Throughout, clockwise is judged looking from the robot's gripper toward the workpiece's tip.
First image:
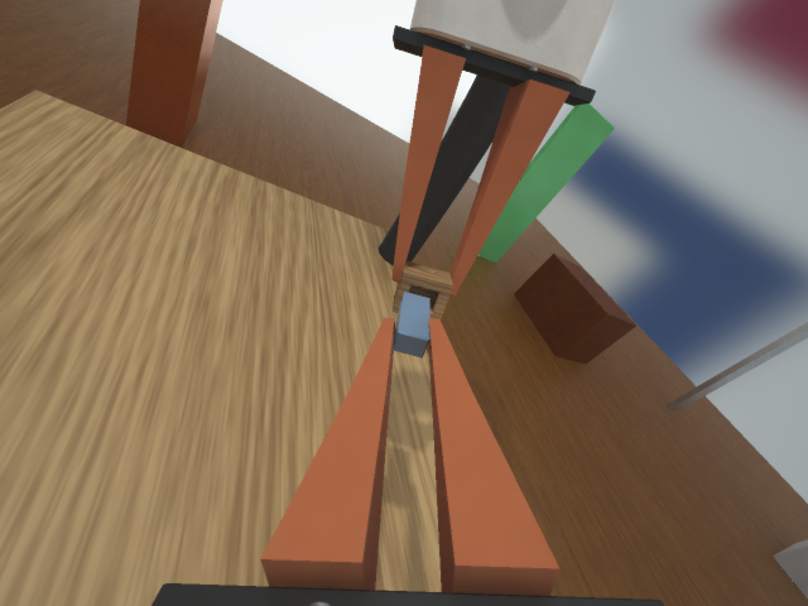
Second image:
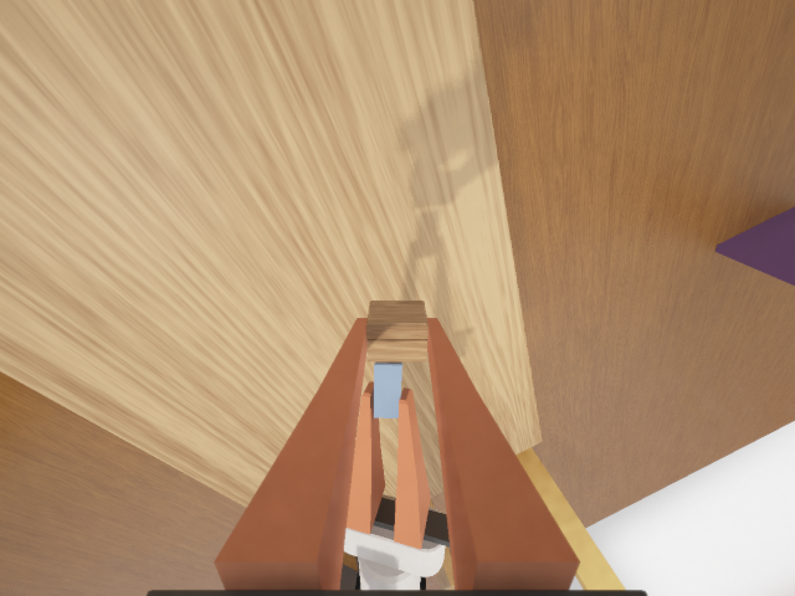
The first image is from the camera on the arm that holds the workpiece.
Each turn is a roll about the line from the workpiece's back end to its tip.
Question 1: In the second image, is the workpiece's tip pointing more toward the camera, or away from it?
toward

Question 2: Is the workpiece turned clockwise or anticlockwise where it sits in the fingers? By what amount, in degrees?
clockwise, 14.8°

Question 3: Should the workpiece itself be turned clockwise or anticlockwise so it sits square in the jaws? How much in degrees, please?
anticlockwise, 14.8°
